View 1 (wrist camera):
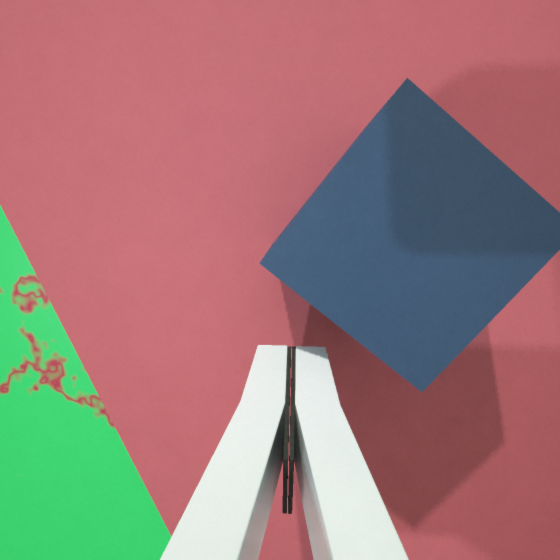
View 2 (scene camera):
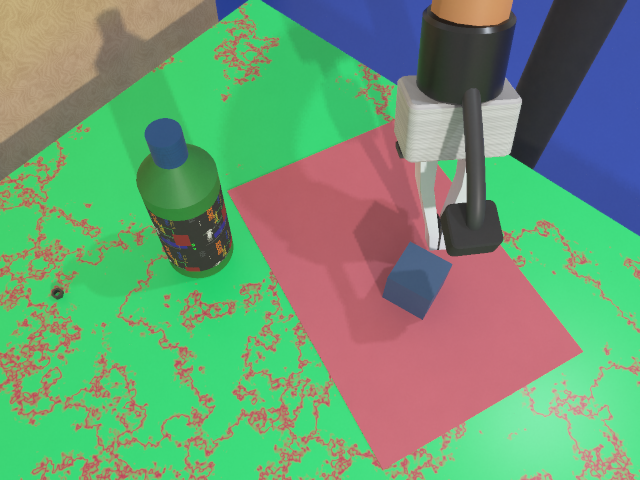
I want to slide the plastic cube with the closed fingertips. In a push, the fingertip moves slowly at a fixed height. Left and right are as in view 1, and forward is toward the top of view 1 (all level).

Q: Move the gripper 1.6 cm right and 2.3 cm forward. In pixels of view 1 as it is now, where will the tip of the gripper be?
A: (355, 286)

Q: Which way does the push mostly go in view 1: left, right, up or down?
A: up

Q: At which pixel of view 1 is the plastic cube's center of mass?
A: (388, 238)

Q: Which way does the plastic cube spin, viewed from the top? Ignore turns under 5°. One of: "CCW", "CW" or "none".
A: none

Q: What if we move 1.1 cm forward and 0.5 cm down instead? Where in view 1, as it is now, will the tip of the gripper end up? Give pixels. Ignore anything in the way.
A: (291, 327)

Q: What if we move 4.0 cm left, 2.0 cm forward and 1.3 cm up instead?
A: (112, 311)

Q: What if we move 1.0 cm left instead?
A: (252, 372)

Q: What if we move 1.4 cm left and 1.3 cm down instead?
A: (243, 354)
